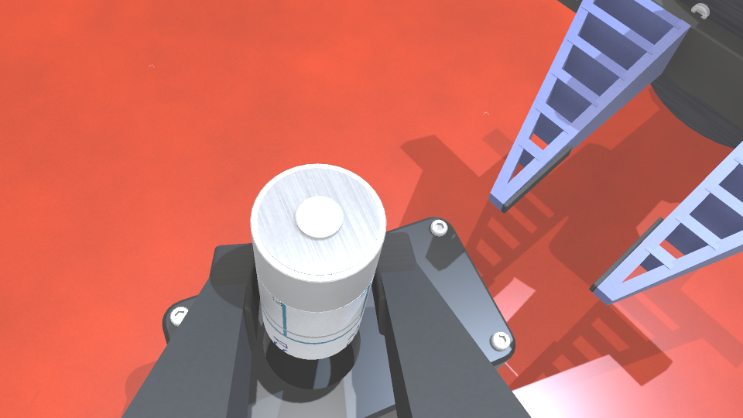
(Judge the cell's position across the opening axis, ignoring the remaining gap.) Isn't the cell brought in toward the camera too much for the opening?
No
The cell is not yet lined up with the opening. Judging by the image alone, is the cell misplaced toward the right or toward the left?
Toward the left
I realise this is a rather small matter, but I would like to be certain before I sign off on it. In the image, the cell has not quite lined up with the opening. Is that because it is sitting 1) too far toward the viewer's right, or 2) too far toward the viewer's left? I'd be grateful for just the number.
2
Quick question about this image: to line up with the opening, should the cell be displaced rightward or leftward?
It should be displaced rightward.
